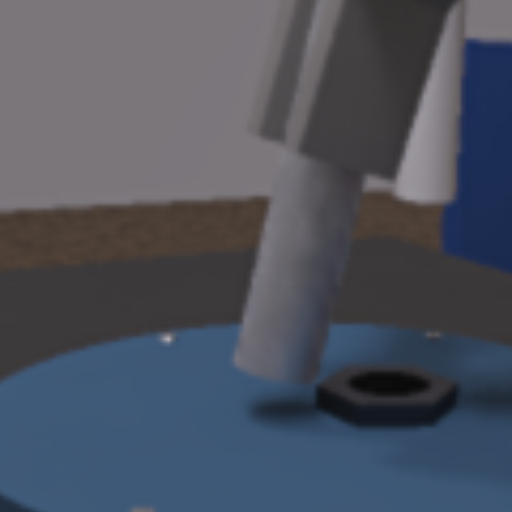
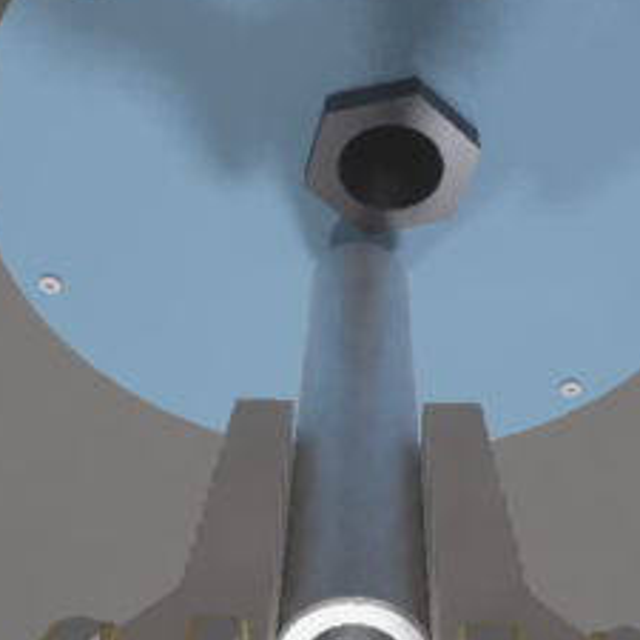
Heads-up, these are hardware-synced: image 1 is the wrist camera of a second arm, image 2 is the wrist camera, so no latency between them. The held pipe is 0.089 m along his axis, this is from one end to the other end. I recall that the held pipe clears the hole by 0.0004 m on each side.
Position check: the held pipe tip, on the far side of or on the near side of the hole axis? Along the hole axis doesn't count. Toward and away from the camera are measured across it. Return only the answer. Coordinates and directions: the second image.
Far side
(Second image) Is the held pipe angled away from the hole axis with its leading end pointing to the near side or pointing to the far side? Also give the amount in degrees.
Far side, 12.5°
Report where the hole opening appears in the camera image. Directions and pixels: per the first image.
(388, 383)
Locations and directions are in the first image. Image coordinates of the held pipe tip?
(275, 370)
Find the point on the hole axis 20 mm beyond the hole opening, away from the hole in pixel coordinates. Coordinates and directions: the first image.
(391, 304)
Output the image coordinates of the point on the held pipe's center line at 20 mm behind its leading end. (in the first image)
(295, 288)
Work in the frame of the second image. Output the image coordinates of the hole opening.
(390, 168)
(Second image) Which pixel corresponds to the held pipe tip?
(359, 285)
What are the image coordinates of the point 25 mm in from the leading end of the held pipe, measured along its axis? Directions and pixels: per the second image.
(358, 358)
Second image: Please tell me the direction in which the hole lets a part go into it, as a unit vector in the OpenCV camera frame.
[0.01, -0.60, 0.80]
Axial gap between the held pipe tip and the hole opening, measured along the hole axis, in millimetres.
4.1 mm
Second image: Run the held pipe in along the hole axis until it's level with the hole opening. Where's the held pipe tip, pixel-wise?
(359, 271)
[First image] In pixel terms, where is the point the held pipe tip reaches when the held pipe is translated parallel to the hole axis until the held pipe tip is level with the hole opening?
(275, 386)
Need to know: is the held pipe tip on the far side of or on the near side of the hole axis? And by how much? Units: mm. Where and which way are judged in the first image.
Near side, 3.7 mm
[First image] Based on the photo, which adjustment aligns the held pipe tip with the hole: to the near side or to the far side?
Far side
